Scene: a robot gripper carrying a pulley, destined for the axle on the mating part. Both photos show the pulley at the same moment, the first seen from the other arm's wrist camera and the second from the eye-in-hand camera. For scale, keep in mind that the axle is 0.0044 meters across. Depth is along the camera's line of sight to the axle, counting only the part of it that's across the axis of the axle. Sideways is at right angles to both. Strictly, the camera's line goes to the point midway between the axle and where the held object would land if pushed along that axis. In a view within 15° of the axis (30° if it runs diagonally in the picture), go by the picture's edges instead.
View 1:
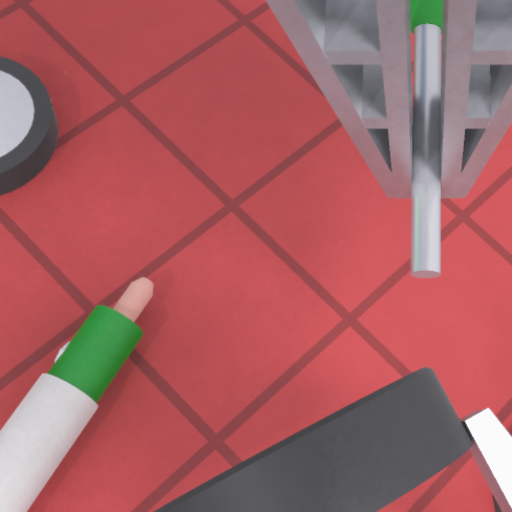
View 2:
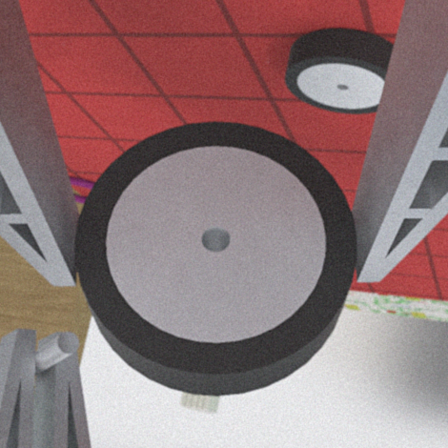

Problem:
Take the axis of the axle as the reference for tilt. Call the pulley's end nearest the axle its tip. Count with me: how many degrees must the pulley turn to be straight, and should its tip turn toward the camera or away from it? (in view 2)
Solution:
21 degrees, toward the camera.
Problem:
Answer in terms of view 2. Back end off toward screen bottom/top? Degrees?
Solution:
Toward screen top, 22°
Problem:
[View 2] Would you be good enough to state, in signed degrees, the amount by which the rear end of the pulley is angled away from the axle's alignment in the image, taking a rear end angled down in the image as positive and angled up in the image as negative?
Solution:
-22°
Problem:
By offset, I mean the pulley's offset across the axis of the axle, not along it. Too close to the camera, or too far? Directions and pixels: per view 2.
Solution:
Too far.
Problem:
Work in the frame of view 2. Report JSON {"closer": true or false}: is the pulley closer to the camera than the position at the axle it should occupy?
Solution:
{"closer": false}
